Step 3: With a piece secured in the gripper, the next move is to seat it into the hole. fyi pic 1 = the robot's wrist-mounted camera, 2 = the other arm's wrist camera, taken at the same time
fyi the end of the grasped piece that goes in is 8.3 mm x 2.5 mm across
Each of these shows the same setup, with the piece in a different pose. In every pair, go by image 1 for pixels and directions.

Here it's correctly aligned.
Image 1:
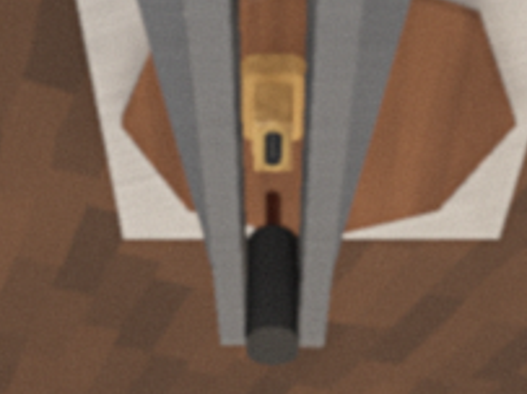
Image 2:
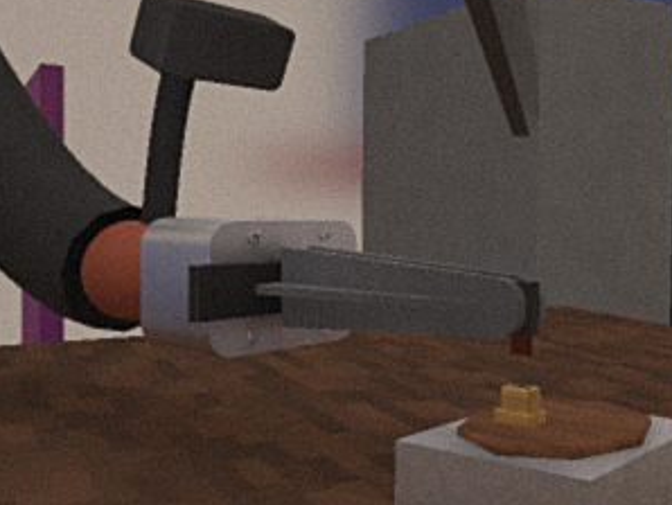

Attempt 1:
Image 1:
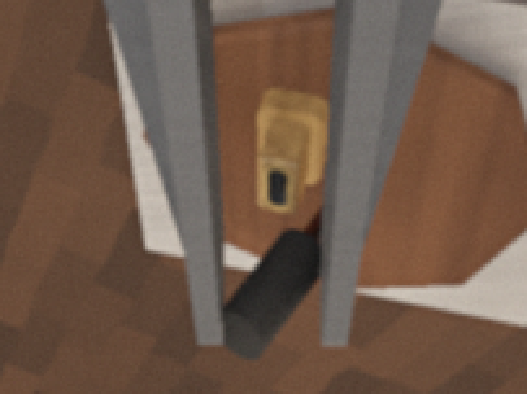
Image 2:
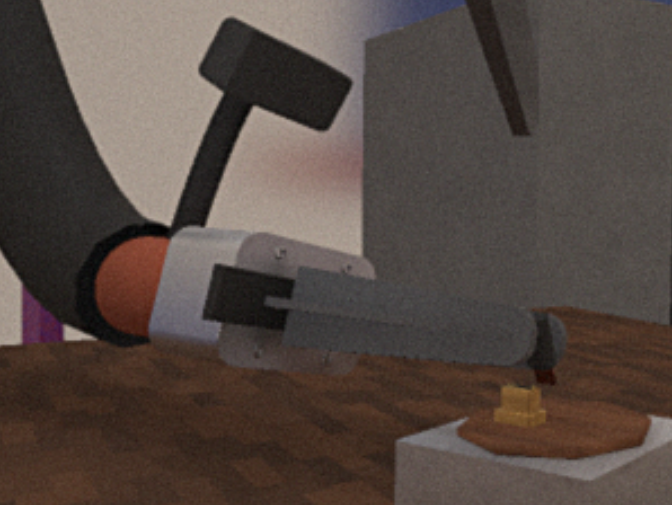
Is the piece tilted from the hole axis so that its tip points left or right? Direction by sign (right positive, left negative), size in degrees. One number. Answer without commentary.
19

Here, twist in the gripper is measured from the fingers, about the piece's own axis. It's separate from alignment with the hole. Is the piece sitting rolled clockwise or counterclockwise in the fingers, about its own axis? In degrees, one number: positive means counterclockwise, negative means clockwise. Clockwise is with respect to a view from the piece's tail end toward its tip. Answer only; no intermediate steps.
-5

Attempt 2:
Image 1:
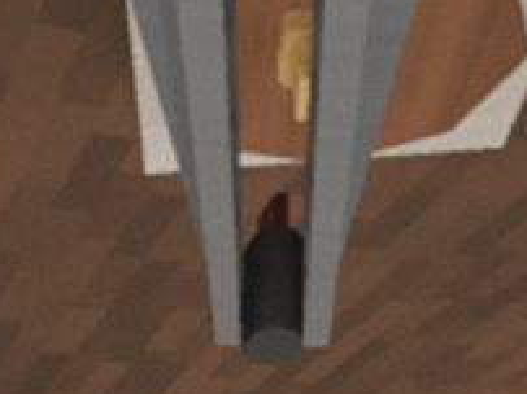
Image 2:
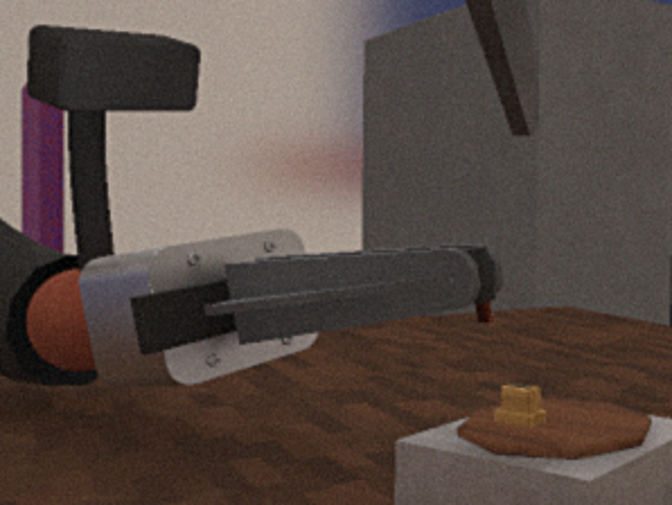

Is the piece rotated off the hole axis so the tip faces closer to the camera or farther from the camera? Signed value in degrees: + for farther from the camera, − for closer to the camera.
9

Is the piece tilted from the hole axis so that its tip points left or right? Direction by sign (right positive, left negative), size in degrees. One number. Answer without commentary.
5

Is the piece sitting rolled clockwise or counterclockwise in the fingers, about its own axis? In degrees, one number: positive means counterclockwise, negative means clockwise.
-25

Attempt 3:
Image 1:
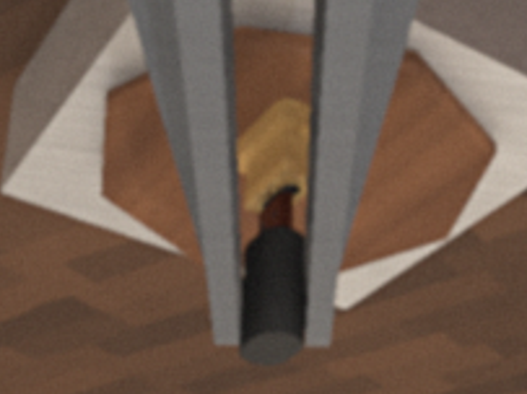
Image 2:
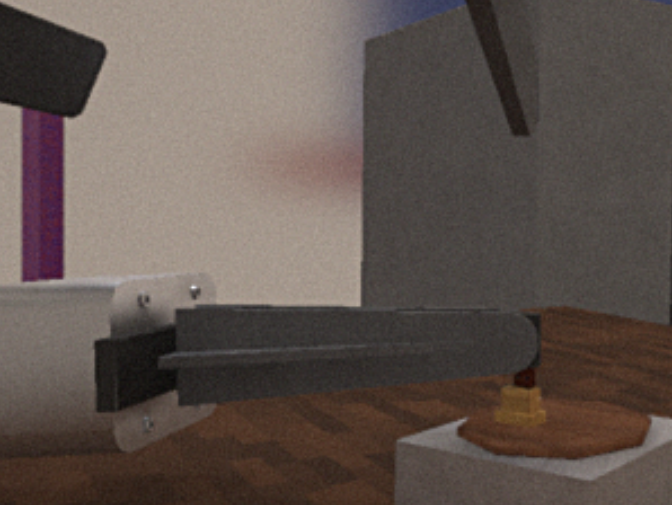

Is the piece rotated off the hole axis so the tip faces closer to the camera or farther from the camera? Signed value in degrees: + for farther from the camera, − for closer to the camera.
1

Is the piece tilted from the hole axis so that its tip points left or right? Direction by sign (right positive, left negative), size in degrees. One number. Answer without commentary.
0

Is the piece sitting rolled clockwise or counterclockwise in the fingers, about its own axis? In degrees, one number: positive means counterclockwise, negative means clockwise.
-30
